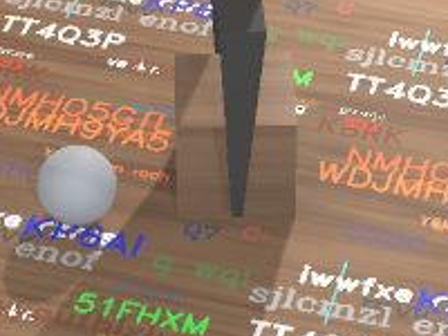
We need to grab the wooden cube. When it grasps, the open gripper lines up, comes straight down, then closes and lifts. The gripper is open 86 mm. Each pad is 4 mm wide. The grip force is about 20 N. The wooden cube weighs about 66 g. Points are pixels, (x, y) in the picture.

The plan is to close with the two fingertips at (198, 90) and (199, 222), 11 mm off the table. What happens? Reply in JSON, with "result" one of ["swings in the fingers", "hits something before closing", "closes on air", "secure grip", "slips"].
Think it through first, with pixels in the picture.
Way in: clear.
The fingers overlap it by 37 mm from their tips.
Width at the pads: 47 mm
Once gripped, the pads press on it head-on.
Weight: about 66 g
Center of mass: (234, 135), 15 mm horizontally from the middle of where it's gripped
The pads can hold that.
Answer: {"result": "secure grip"}
